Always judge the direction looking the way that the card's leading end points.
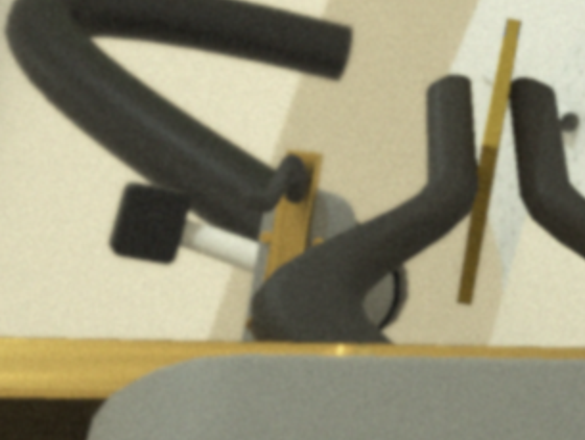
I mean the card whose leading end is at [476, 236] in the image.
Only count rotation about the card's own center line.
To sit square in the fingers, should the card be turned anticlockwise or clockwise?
anticlockwise
